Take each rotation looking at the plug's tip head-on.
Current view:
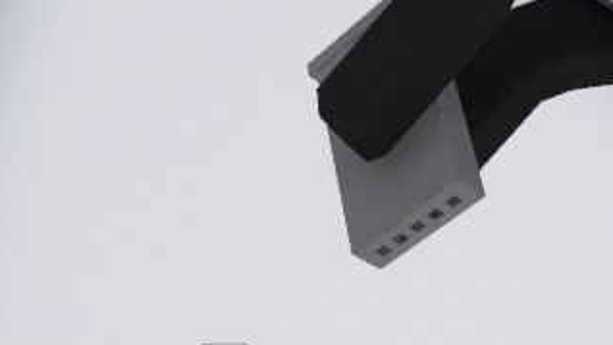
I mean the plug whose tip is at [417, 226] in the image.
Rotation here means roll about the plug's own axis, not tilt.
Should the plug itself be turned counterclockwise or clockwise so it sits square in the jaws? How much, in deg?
7 degrees clockwise
